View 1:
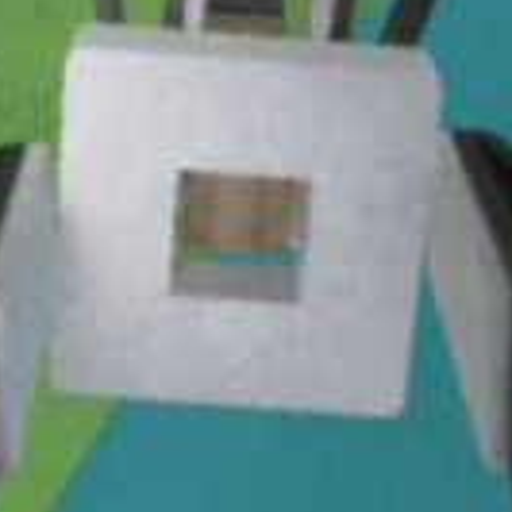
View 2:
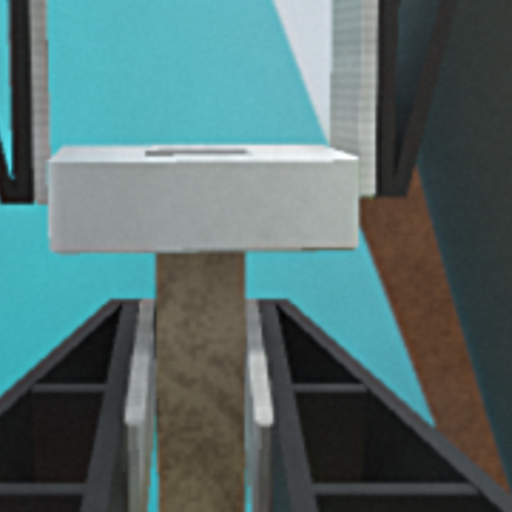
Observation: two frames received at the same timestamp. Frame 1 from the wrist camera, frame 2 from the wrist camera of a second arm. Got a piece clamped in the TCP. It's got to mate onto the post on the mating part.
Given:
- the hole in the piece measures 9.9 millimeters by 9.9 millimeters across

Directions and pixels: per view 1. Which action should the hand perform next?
It's lined up and straight, so push it straight on.
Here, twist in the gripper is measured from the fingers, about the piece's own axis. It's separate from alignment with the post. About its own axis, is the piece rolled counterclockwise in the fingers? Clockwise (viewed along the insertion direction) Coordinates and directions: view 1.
no
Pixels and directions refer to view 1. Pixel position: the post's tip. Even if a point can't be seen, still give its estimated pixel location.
(239, 201)
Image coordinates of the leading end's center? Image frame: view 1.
(238, 203)
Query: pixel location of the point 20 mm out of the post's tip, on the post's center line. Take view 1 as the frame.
(241, 299)
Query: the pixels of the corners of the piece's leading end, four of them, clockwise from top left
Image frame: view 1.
(75, 21), (431, 48), (392, 374), (56, 349)
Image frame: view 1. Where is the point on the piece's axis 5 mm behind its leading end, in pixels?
(239, 225)
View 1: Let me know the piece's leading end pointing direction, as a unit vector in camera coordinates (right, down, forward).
[0.00, -0.32, 0.95]
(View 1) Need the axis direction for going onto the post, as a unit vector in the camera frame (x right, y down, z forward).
[0.00, -0.32, 0.95]
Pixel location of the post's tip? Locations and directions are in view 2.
(198, 236)
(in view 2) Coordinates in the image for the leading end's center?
(198, 234)
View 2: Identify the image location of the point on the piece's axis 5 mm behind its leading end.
(198, 182)
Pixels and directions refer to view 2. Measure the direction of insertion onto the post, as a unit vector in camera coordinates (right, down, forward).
[0.01, 0.98, 0.19]
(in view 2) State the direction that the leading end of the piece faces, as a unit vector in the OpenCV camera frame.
[0.01, 0.98, 0.19]
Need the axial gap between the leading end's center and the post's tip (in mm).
0 mm
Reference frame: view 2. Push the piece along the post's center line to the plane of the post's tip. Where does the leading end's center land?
(198, 236)
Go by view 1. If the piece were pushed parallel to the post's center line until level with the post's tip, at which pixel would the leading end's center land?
(238, 202)
